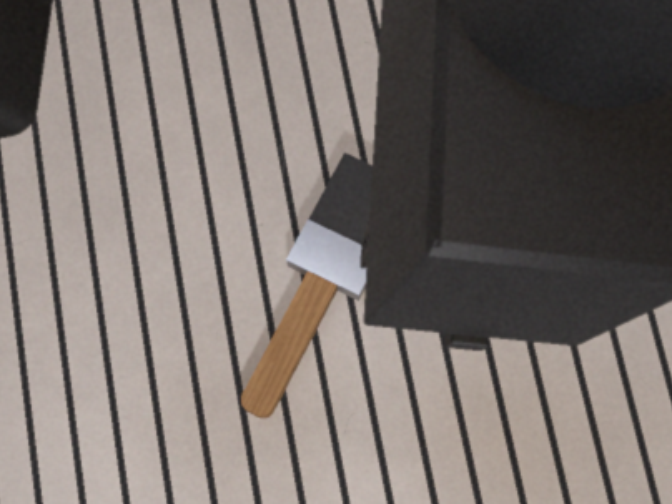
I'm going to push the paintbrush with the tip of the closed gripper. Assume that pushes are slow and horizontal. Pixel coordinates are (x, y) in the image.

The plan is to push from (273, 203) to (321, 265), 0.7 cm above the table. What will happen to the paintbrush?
It slides along with almost no turn.
